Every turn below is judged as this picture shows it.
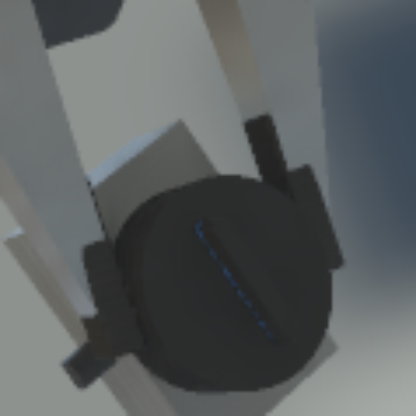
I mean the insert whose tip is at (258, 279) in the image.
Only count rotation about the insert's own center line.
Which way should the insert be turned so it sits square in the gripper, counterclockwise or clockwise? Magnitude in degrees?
clockwise, 17°
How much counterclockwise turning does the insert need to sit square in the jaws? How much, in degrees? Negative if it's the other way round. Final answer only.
-17
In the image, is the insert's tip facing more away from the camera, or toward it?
toward
